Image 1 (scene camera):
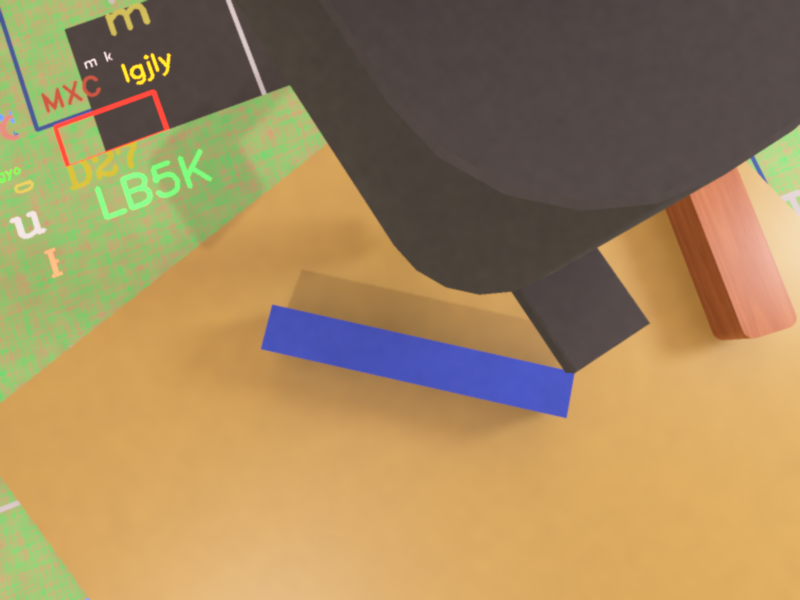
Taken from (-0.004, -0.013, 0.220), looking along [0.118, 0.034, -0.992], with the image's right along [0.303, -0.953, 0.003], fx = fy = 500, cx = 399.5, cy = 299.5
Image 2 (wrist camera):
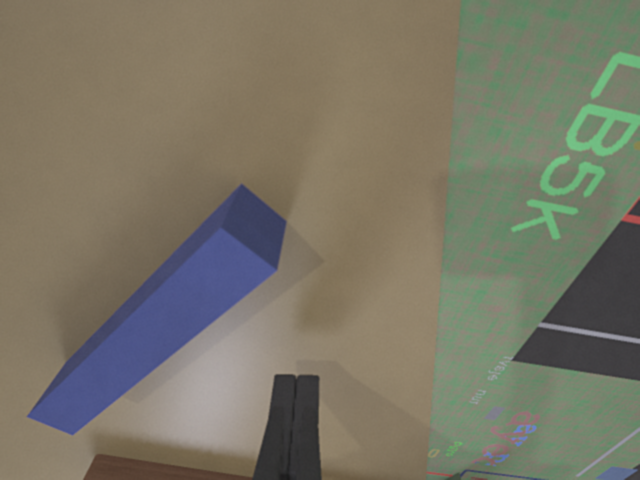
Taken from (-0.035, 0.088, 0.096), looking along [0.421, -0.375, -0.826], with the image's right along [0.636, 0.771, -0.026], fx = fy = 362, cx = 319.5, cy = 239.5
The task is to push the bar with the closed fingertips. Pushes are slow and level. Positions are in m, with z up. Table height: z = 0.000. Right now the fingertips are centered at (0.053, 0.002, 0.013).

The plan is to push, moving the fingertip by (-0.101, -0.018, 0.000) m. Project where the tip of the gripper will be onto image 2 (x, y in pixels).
(11, 235)

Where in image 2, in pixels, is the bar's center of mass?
(144, 327)

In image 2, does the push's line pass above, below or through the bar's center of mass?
Above it

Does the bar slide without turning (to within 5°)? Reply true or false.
false

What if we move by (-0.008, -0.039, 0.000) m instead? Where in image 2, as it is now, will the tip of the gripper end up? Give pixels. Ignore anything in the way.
(213, 408)

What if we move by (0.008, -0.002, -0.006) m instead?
(308, 381)
